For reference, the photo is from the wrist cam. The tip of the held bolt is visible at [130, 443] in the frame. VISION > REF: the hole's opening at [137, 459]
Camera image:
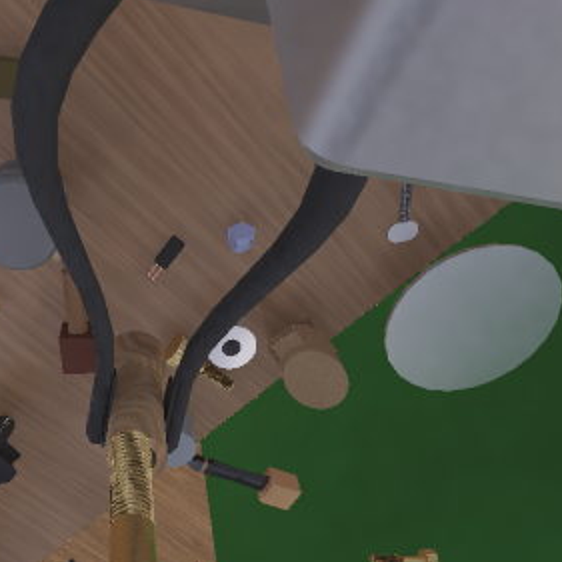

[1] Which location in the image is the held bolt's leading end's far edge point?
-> [130, 458]

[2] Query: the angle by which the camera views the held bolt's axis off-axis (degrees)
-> 39 degrees

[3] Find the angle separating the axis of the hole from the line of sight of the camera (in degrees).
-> 41 degrees

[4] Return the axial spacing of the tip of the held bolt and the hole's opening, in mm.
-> 3.7 mm

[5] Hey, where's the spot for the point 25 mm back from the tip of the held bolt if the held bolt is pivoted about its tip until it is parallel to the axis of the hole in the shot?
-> [131, 536]

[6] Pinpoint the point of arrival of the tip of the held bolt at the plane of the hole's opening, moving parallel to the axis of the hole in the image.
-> [130, 432]

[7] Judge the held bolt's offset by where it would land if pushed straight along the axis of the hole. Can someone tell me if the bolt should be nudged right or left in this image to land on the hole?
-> It should be nudged right.

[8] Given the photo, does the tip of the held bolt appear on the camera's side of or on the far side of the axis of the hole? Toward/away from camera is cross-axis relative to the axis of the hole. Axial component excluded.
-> camera's side

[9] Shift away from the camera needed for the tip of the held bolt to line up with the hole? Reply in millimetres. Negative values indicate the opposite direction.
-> +7.4
